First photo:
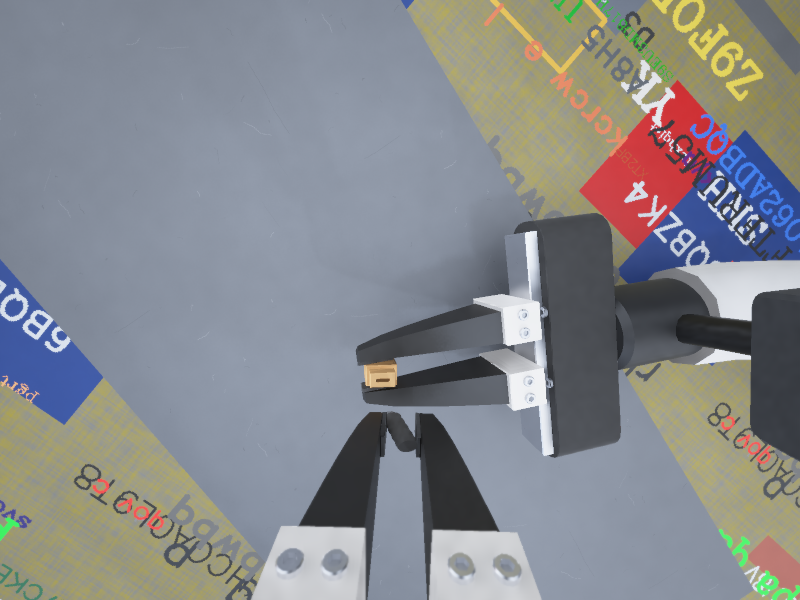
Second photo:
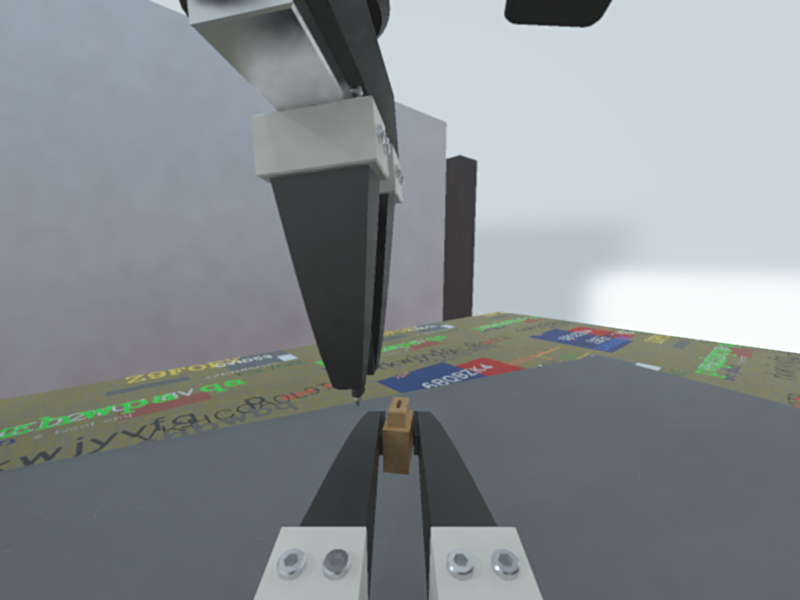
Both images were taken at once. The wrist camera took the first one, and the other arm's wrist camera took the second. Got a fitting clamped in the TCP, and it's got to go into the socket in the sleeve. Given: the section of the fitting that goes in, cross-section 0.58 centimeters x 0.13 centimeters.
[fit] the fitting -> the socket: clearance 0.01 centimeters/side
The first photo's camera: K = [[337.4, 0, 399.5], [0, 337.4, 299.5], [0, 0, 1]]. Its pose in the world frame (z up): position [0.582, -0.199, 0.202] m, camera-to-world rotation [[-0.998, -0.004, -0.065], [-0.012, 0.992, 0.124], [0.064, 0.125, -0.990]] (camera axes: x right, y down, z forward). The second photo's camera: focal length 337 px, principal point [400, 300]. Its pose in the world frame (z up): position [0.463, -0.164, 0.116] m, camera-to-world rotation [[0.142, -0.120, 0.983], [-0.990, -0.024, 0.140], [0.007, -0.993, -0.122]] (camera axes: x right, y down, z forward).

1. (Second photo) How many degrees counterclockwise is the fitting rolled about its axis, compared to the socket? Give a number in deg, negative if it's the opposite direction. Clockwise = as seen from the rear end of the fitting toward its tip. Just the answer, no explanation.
0
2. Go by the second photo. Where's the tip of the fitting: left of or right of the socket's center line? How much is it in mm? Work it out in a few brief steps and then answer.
Tip at [359, 403], socket at [398, 403]
Gap along the axis ≈ 0.4 mm
Pushed straight in, it lands at [359, 404]
Its miss has a component of 39.7 px left
Scale that way ≈ 2.75 px/mm
Offset = 39.7 / 2.75 = 14.4 mm
Answer: left, 14.4 mm
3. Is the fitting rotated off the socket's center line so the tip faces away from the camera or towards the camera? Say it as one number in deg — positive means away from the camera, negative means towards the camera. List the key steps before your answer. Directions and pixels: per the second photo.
If it were straight, the fitting would be seen about 61° from end-on
It's seen about 54° from end-on
Its rear end leans 61 - 54 = 7° towards the camera, so its tip points away from the camera
Answer: 7
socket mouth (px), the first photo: [383, 380]
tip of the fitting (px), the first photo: [388, 412]
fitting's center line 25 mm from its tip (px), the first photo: [405, 441]
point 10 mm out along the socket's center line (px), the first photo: [385, 389]
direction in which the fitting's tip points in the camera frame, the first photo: [-0.28, -0.10, 0.95]
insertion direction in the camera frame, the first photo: [-0.15, -0.11, 0.98]
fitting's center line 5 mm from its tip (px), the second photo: [358, 391]
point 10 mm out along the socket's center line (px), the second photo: [398, 378]
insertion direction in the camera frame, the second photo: [0.00, 0.98, 0.21]
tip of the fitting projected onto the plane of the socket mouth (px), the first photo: [388, 412]
